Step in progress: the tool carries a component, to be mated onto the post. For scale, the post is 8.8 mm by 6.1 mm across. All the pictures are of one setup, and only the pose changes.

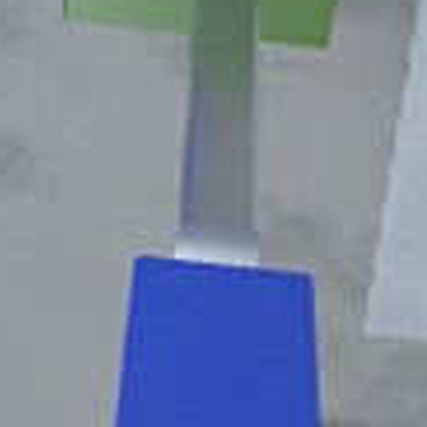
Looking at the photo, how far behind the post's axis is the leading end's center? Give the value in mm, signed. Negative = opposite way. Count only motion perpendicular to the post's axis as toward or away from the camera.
0
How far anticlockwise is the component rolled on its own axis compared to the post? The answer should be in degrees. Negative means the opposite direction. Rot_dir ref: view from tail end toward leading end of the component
0.0
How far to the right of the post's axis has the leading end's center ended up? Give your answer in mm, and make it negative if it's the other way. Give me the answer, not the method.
0
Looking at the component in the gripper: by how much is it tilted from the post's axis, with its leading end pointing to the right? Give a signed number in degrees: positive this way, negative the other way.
0.3
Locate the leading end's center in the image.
(216, 315)
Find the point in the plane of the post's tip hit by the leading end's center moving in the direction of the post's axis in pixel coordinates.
(217, 247)

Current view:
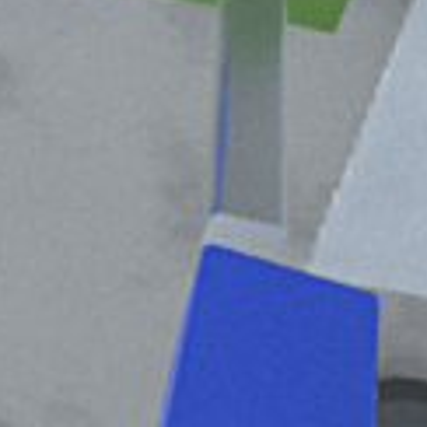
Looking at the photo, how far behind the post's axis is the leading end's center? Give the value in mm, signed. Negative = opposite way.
-7
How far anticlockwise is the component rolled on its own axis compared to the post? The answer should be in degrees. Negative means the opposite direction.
3.7
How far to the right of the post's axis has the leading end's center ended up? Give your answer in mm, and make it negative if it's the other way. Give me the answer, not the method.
4
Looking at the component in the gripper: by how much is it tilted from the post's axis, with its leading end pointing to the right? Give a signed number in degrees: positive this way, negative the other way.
7.3
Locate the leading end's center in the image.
(276, 314)
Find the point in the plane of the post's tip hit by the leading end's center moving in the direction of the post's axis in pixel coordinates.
(277, 199)

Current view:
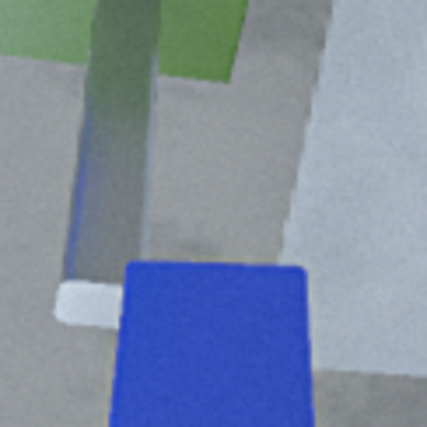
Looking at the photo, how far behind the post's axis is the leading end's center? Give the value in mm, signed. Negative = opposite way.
-2
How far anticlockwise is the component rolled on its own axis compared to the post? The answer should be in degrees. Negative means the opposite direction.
9.1
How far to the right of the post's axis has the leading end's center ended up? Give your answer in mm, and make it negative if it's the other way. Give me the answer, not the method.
11
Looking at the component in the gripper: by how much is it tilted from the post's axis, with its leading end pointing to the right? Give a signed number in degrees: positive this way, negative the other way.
2.0
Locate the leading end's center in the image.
(214, 314)
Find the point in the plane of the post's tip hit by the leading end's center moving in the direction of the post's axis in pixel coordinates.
(214, 296)

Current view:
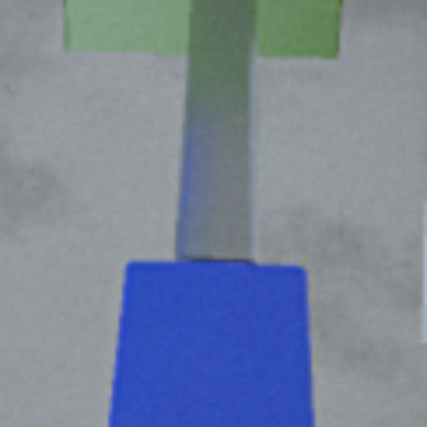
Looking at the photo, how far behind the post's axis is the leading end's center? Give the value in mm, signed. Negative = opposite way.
0
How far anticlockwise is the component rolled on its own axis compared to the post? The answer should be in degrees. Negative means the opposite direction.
0.0
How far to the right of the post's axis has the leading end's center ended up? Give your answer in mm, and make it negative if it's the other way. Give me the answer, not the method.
0
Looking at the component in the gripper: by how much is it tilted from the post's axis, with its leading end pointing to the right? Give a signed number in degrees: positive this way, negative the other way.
0.0
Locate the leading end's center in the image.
(214, 314)
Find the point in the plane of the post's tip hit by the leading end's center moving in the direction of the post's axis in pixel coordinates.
(215, 279)

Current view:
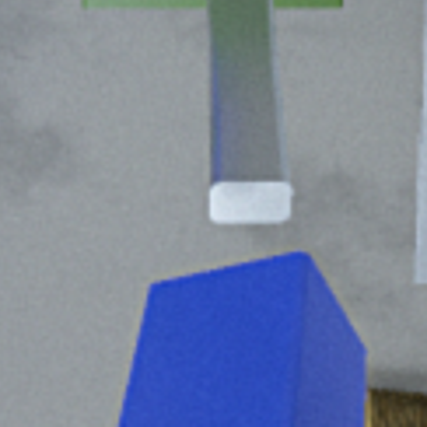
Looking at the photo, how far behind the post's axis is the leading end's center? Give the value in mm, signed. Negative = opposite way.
0
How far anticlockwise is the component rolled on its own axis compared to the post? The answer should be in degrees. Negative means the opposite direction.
27.6
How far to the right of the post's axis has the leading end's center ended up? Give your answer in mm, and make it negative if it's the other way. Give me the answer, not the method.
0
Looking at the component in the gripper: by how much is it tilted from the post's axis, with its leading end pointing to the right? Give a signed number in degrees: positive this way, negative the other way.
10.3
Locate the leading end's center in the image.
(257, 317)
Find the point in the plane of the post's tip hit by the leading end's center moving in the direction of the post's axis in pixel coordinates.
(250, 202)

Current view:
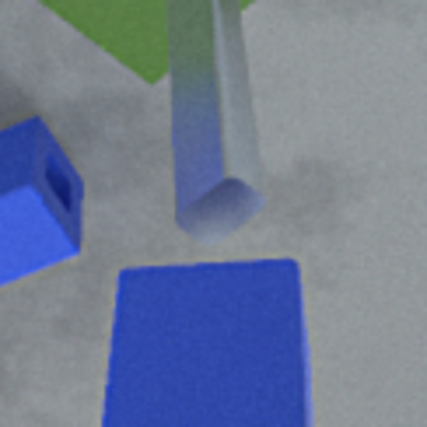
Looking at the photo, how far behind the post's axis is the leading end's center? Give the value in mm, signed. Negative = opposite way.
4
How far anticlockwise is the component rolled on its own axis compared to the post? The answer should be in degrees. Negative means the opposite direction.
-37.5
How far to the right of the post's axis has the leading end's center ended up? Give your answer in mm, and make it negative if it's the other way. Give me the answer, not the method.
-1
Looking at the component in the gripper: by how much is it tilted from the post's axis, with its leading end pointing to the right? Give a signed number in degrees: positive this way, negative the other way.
5.8
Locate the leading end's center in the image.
(215, 314)
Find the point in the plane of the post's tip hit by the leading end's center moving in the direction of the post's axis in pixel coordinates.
(210, 241)

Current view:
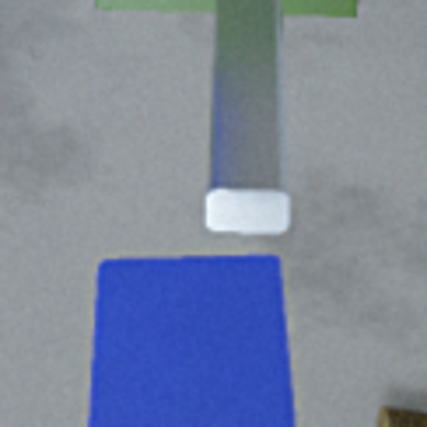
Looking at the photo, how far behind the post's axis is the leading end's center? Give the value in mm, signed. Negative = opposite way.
0
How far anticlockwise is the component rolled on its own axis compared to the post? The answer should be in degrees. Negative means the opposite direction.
0.0
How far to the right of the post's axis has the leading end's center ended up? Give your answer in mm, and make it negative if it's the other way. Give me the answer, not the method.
-6
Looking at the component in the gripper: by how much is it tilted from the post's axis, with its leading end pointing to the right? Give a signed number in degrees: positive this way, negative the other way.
-3.7
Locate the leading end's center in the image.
(188, 304)
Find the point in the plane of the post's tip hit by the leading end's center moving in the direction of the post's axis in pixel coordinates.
(193, 209)

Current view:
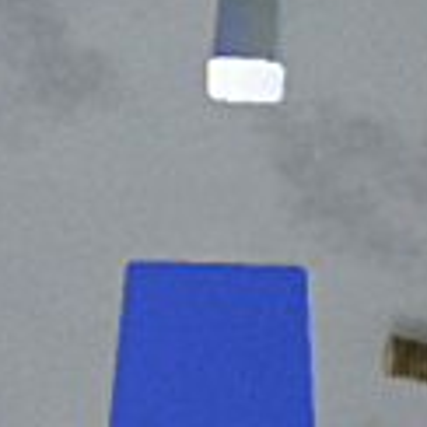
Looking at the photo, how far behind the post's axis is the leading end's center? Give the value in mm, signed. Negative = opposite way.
2
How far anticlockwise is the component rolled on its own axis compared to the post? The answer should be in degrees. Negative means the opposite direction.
0.0
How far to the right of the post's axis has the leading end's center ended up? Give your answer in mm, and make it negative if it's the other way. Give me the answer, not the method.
-1
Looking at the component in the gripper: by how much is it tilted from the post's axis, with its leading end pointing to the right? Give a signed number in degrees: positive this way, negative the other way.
-2.9
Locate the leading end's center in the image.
(214, 314)
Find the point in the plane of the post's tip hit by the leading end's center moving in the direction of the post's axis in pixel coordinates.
(232, 94)
